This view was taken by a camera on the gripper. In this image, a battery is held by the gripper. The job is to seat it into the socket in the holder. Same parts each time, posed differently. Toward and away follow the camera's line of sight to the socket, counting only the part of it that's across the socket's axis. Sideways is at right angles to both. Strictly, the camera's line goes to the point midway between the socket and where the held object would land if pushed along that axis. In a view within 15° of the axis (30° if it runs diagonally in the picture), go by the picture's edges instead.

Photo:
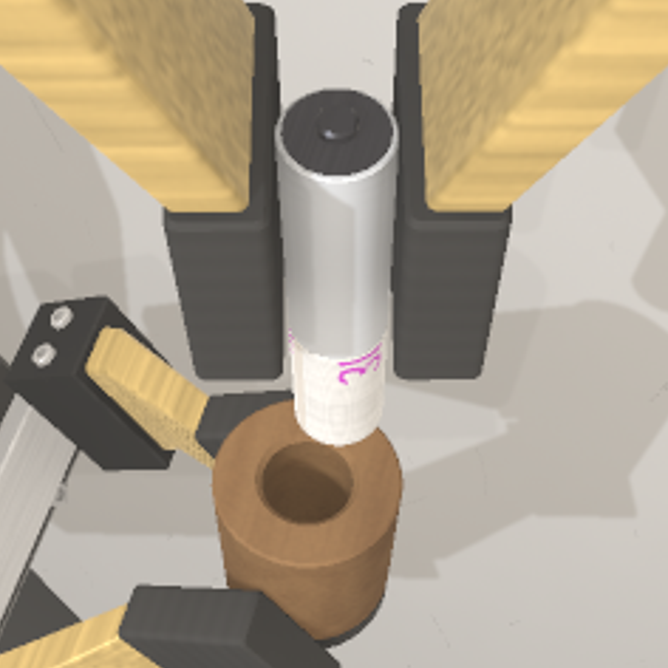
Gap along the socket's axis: 10 mm

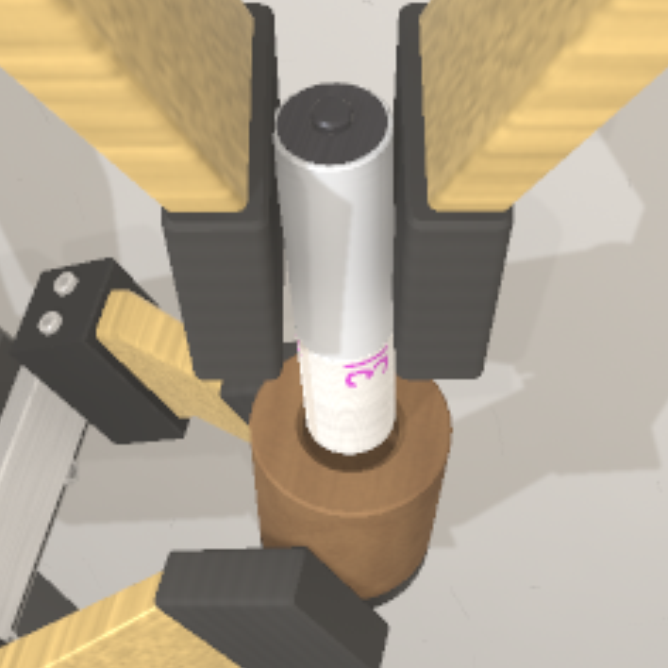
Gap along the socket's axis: 1 mm

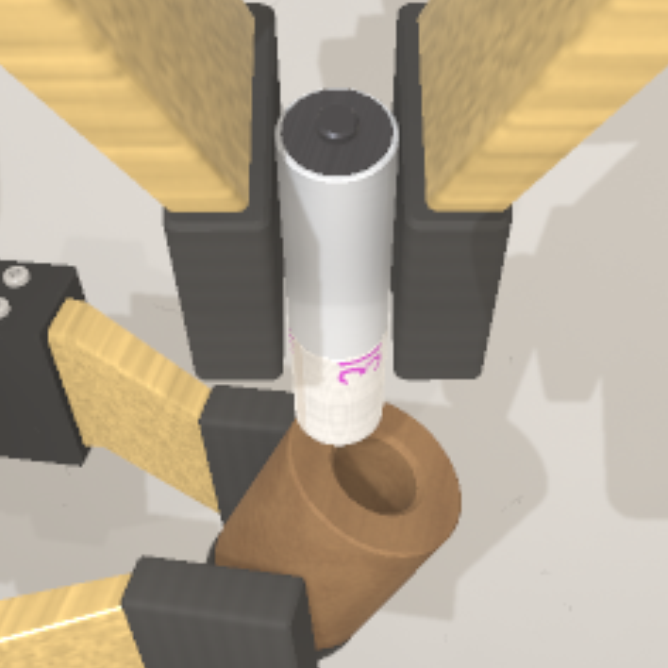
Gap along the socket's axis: 5 mm

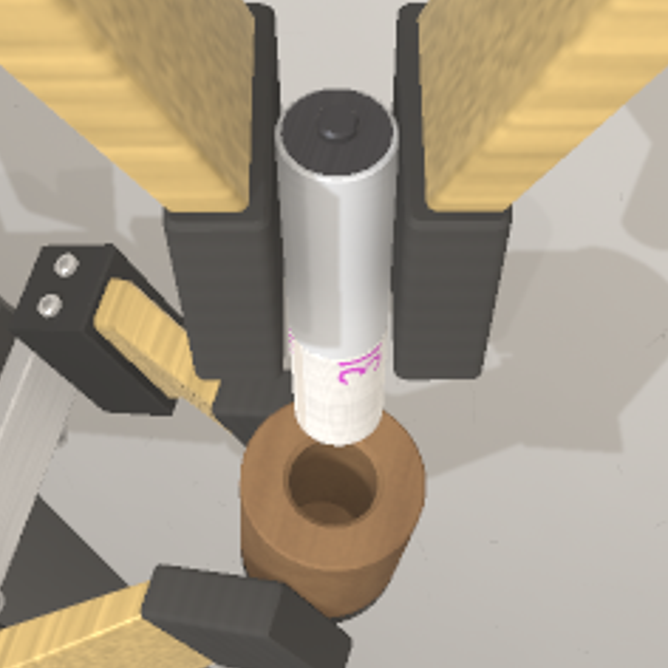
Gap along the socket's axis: 13 mm

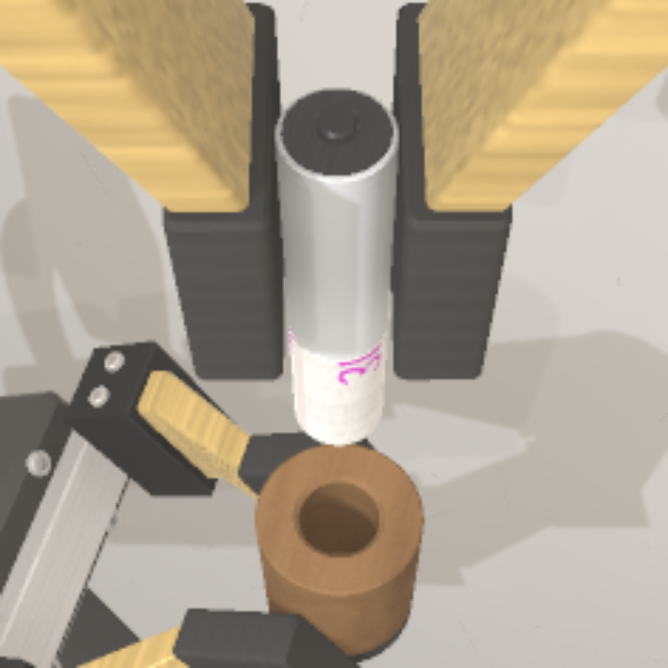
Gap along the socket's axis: 29 mm

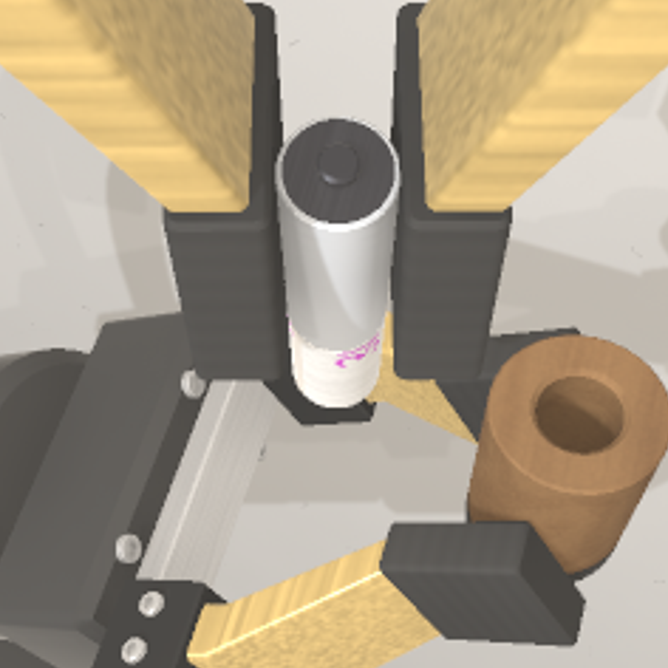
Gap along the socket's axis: 11 mm

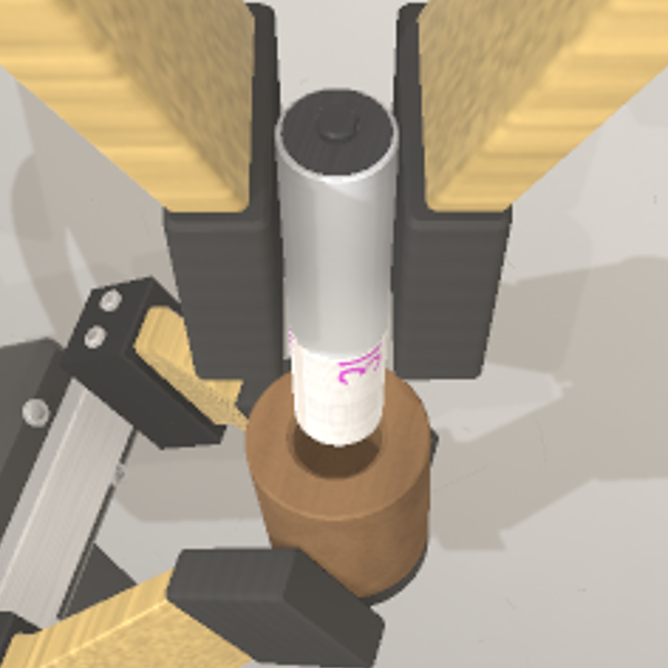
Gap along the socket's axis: 11 mm

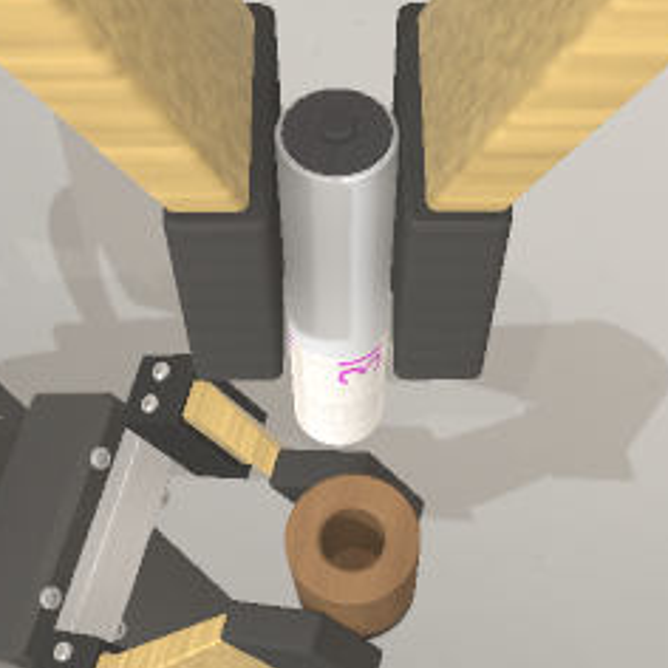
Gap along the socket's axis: 67 mm
